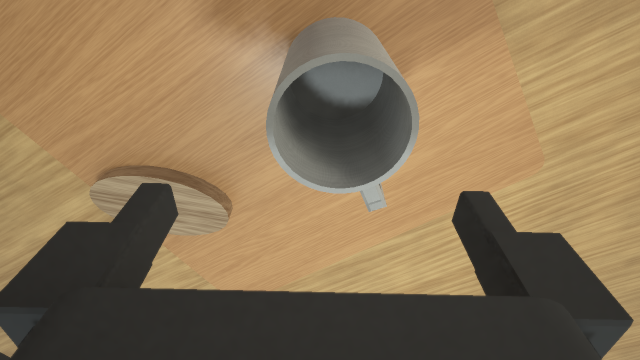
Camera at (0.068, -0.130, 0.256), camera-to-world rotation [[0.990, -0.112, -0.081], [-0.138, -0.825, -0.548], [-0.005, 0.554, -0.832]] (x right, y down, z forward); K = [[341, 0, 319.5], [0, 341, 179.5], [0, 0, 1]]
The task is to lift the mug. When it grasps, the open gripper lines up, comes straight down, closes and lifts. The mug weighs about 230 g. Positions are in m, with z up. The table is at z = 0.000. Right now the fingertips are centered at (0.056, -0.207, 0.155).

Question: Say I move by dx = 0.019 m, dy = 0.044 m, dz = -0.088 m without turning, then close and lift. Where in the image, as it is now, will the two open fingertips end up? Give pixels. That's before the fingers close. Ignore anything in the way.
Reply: (240, 24) and (444, 30)

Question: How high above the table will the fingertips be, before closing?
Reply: 0.067 m

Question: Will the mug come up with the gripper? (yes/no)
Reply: no

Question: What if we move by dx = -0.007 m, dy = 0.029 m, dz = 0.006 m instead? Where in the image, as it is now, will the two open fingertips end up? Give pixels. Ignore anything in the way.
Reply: (111, 139) and (445, 148)

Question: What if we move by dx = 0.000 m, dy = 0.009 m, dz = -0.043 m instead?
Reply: (201, 129) and (427, 135)
